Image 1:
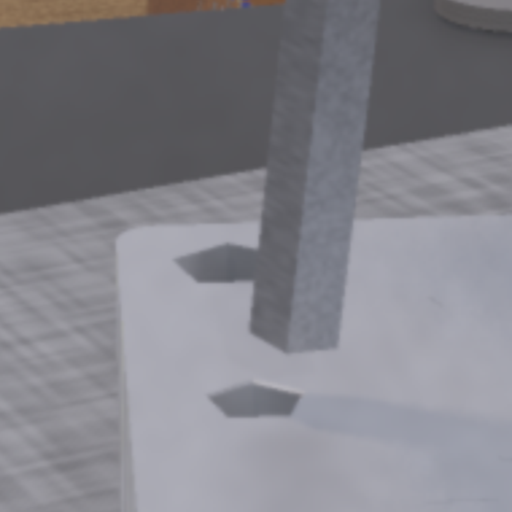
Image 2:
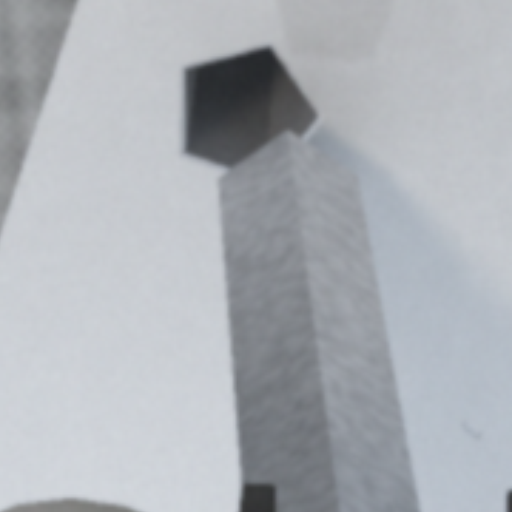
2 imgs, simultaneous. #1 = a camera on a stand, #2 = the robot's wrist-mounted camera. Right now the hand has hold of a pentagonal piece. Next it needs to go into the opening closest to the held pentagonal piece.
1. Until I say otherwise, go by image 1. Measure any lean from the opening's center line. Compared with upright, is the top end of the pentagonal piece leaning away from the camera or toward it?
toward

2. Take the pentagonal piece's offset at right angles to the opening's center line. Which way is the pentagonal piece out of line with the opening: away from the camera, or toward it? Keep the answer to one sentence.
It is out of line toward the camera.

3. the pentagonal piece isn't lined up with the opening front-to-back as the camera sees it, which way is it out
forward, toward the camera

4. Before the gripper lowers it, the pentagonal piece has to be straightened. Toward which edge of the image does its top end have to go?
Left

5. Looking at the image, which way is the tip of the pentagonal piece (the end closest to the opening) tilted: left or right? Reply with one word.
left

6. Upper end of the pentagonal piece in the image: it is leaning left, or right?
right

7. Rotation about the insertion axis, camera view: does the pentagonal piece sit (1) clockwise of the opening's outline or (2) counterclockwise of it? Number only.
2

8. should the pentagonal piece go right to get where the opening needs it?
no

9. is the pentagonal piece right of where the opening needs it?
yes

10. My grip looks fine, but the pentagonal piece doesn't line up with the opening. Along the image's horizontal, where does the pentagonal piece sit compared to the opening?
To the right of it.
